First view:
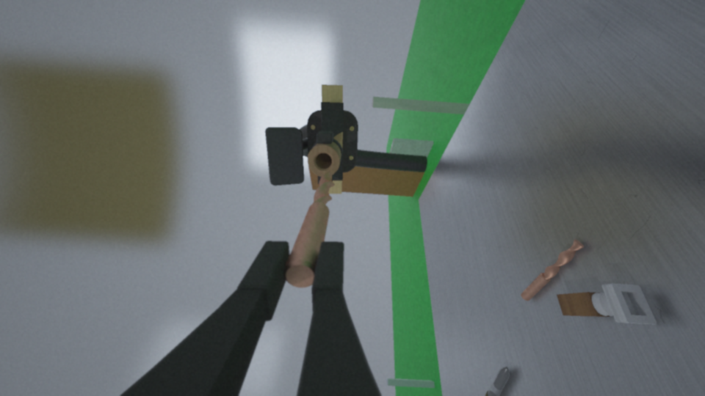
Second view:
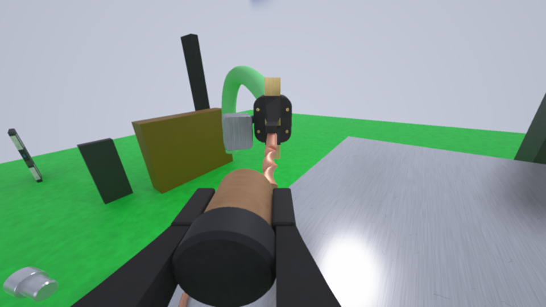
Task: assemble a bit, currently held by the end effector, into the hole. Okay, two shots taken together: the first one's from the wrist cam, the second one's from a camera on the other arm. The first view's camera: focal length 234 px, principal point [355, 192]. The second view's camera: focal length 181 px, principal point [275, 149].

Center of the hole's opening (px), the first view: [323, 161]
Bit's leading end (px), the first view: [328, 178]
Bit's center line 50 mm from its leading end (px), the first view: [320, 204]
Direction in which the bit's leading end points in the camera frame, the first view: [-0.03, -0.34, 0.94]
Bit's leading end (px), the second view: [268, 187]
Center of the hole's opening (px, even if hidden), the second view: [246, 192]
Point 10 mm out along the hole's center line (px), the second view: [249, 181]
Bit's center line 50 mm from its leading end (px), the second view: [270, 153]
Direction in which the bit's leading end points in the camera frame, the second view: [0.00, 0.33, -0.94]
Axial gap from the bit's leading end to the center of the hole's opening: 12.3 mm
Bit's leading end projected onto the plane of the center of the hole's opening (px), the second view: [267, 201]
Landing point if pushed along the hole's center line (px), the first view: [329, 173]
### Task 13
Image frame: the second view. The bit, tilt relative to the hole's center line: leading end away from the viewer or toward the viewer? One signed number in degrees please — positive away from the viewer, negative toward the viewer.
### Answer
0
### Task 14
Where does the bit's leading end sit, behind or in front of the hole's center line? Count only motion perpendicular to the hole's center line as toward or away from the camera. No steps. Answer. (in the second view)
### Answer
Behind
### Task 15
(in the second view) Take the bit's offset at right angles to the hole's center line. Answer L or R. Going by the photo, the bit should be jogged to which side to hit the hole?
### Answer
L
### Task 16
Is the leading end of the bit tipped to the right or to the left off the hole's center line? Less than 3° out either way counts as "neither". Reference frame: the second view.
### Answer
neither
